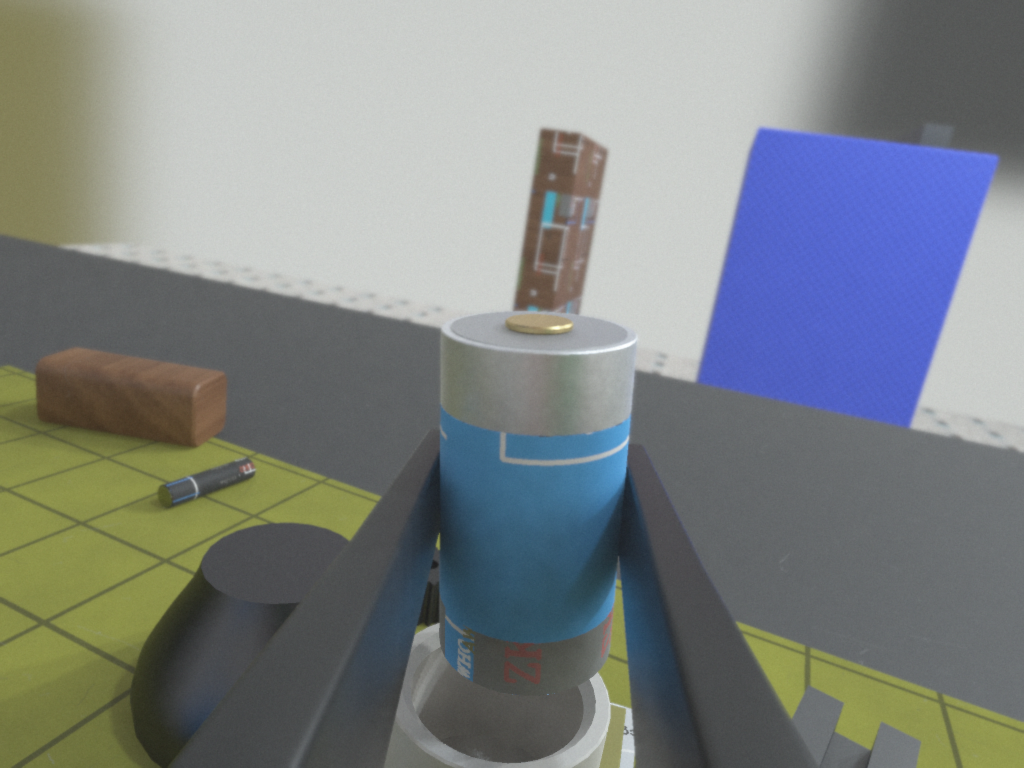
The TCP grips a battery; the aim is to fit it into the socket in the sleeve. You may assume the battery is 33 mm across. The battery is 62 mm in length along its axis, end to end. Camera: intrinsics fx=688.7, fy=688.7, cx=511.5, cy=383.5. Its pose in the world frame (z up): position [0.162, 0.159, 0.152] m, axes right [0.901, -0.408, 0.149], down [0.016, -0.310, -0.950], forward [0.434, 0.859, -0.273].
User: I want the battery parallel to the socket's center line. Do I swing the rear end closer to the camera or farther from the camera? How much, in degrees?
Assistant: Farther, 1°
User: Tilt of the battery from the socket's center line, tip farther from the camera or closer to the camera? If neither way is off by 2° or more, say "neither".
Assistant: neither
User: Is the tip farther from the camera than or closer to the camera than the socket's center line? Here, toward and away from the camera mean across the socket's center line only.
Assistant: Farther
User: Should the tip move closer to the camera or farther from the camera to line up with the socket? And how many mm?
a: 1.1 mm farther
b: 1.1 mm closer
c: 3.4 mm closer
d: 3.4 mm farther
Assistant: c
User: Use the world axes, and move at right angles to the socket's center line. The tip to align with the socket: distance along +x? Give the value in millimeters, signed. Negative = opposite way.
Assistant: -4.5
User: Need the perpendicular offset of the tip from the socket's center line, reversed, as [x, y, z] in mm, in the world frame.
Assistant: [-4.5, -1.3, 0.0]
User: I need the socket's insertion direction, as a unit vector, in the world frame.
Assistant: [0.00, 0.00, -1.00]
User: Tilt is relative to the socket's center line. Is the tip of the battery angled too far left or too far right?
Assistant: Too far right
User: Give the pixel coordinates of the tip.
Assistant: (524, 636)
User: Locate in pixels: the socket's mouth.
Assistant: (499, 684)
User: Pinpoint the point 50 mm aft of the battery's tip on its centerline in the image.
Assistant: (536, 390)
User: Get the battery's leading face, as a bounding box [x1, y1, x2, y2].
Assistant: [439, 587, 609, 696]
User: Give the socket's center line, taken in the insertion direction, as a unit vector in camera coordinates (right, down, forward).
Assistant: [-0.15, 0.95, 0.27]
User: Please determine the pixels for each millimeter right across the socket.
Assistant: 5.2
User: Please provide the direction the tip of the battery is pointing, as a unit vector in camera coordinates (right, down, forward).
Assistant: [-0.03, 0.96, 0.29]
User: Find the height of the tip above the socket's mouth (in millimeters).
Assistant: 9.2 mm
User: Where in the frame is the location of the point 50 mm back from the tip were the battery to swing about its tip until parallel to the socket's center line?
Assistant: (568, 392)
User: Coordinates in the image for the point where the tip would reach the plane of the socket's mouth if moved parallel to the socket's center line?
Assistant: (517, 675)
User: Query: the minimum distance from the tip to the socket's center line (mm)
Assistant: 4.7 mm
